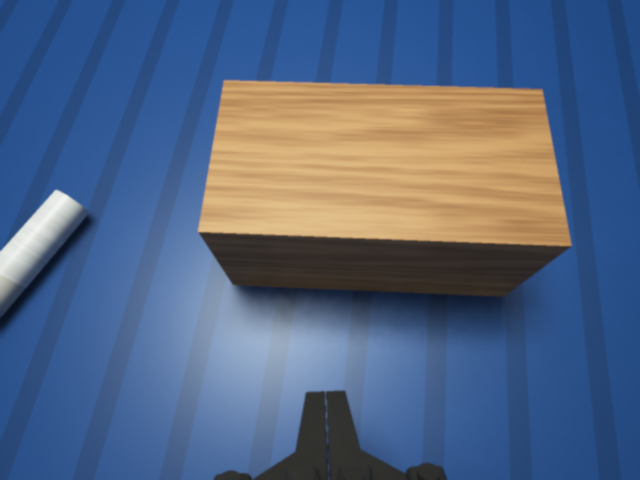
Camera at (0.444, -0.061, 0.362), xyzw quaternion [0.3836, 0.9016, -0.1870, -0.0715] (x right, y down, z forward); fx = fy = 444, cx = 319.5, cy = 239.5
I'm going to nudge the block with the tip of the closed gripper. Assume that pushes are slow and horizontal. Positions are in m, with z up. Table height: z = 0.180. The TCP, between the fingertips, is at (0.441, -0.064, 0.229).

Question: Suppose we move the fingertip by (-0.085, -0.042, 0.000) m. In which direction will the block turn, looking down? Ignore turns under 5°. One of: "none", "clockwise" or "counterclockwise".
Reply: counterclockwise

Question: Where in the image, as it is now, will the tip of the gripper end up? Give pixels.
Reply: (407, 141)

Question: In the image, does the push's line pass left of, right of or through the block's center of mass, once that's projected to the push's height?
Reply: Right of it

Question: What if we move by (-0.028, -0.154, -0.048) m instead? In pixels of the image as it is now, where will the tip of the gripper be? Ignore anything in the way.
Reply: (141, 139)

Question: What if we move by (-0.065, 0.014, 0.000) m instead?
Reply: (503, 285)

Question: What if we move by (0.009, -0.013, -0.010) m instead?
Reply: (274, 404)

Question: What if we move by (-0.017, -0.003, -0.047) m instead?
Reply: (350, 377)
